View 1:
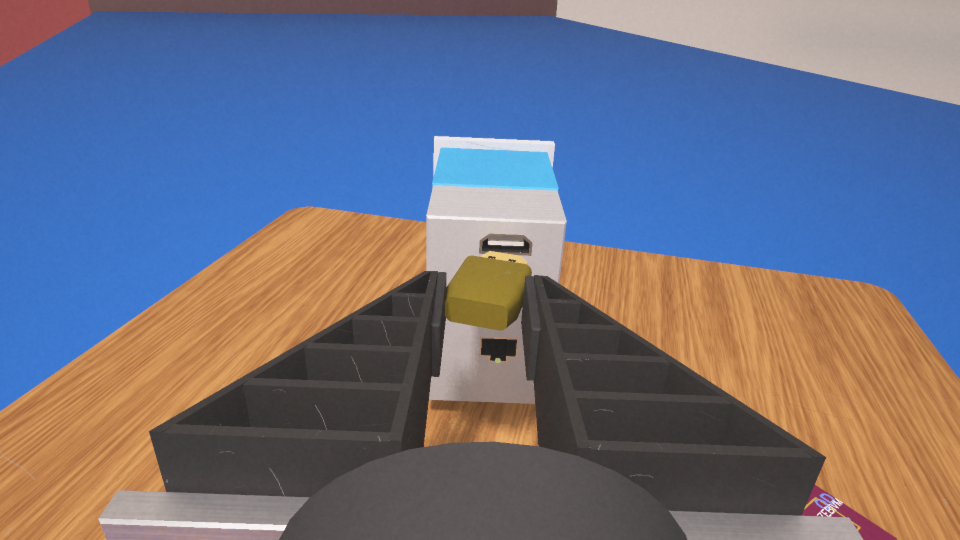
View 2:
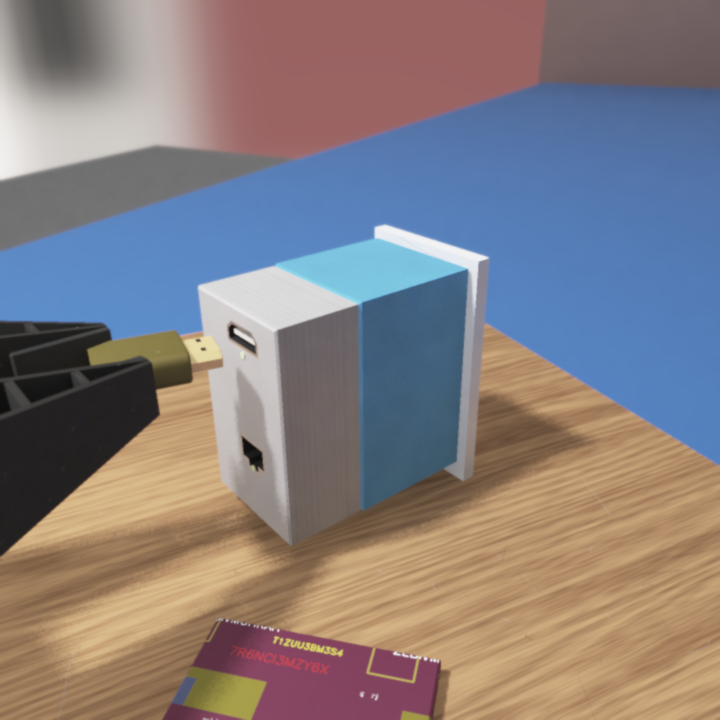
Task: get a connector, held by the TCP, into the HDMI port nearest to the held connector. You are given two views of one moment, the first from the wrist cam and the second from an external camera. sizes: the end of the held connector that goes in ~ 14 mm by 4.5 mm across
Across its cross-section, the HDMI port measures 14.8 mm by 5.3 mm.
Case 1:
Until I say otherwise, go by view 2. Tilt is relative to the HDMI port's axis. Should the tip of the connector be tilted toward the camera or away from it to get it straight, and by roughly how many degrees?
Away from the camera, 13°
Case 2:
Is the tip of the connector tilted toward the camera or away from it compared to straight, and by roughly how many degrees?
Toward the camera, 13°
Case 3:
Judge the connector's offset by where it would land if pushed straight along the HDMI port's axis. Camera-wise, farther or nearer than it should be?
Farther
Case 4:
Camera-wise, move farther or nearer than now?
Nearer
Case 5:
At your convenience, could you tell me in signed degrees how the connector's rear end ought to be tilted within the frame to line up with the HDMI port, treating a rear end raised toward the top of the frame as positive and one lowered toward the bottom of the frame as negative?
-7°
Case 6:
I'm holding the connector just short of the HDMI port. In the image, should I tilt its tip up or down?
Up
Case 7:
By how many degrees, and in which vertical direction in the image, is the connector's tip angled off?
7° down
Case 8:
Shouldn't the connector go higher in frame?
Yes
